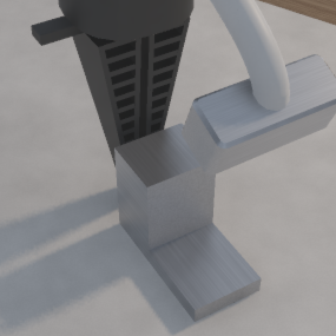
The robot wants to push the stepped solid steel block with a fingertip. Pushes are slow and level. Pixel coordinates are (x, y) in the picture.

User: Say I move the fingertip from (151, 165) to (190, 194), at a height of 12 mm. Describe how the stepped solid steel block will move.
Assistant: It slides, and turns clockwise by about 10° (seen from above).
